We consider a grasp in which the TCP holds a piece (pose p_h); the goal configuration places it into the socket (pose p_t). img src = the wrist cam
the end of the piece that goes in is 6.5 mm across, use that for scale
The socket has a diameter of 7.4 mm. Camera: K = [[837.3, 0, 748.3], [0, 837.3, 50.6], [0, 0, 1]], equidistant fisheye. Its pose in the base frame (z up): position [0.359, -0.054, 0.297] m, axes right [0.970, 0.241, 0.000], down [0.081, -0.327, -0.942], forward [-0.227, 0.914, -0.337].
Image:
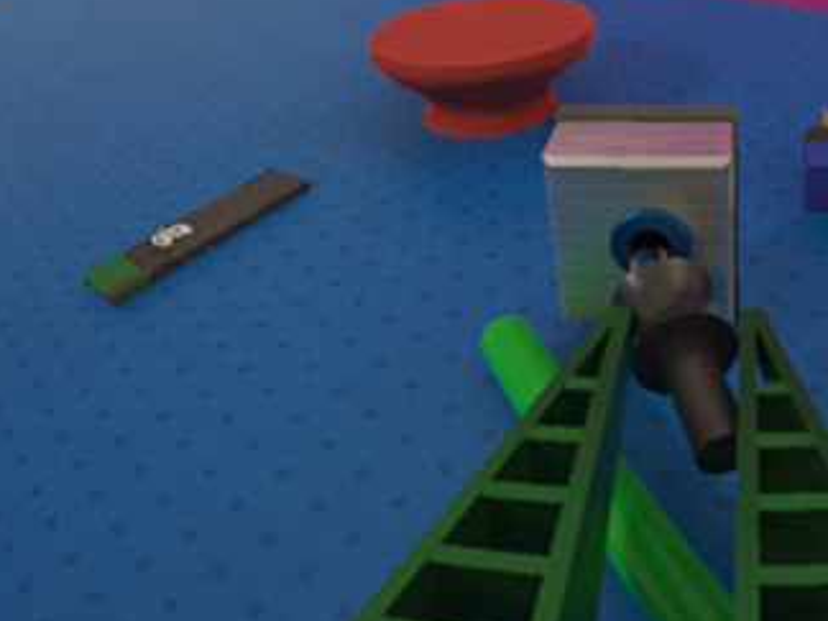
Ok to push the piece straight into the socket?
Not yet. Swing the piece's tail end 18.9 degrees left, pivoting on its tip. Shift the piece 1 mm toward the camera. Then slide it straight in.

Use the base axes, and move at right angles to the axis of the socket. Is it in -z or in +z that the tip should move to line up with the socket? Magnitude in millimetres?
1 mm +z

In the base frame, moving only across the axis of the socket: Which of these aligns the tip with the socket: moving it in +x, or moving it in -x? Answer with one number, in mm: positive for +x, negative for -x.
0

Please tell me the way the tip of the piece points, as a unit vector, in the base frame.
[-0.54, 0.84, 0.06]

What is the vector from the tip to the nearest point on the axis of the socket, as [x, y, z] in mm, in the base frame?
[0.1, 0.0, 1.3]
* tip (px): (648, 261)
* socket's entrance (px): (650, 248)
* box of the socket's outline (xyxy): [629, 230, 670, 265]
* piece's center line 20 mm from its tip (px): (677, 335)
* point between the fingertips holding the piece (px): (687, 321)
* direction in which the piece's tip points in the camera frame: [-0.32, -0.38, 0.87]
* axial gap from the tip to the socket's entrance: 2 mm
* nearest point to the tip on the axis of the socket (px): (648, 254)
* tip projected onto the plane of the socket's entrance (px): (650, 254)
